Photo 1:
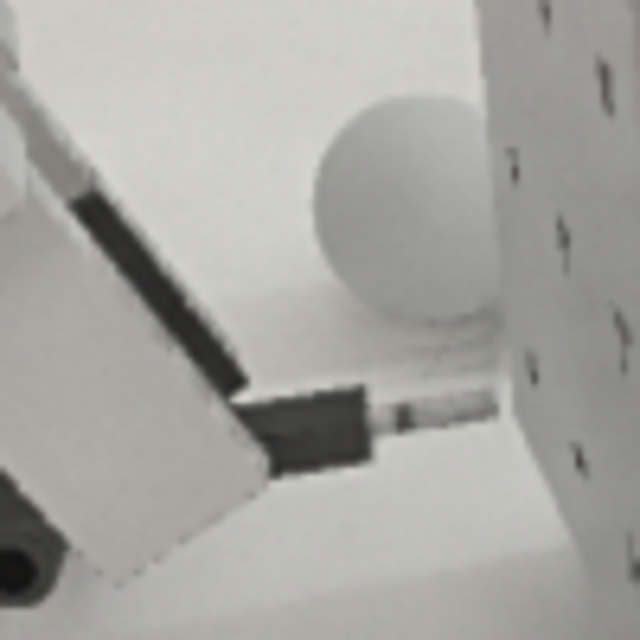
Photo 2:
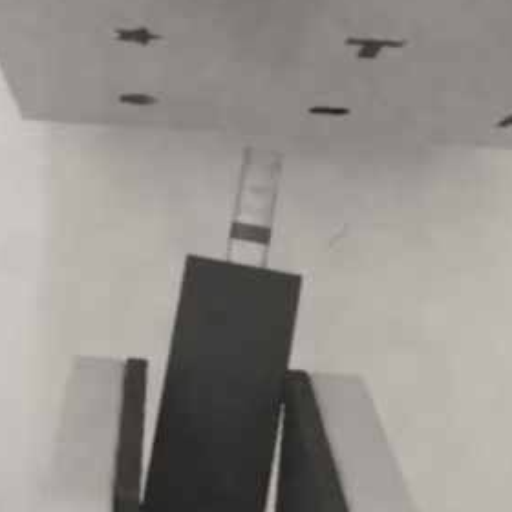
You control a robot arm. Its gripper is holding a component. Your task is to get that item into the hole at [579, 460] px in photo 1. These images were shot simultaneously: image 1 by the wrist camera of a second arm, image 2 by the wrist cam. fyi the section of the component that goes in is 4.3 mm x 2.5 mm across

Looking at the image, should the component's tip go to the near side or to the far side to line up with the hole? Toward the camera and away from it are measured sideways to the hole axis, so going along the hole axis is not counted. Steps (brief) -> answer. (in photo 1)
Photo 1: leading end at (497, 402), hole at (579, 460)
Photo 2: leading end at (264, 152), hole at (329, 111)
Let g be the gap along the axis, d the offset away from photo 1's camera, and s the offset downward in photo 1
s ≈ -6.7 mm
In photo 1 it looks 6.9 mm out along the axis: 0.99 g + 0.17 d = 6.9
In photo 2 it looks -6.9 mm across the axis (right is positive): -0.96 d + 0.29 s = -6.9
Solving: g = 6.1 mm, d = 5.2 mm
Final answer: Near side
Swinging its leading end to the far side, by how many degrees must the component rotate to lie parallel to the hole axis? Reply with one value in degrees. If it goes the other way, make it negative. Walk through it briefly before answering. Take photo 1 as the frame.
If it were straight, the component would be seen about 82° from end-on
It's seen about 90° from end-on
Its rear end leans 90 - 82 = 8° to the far side, so its leading end points to the near side
Final answer: 8
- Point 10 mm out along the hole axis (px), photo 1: (476, 477)
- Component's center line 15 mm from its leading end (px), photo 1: (343, 427)
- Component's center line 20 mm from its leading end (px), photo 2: (232, 337)
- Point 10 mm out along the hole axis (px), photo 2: (328, 197)
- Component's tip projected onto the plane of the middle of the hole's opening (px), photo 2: (265, 98)
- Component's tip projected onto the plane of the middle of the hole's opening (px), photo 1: (559, 392)
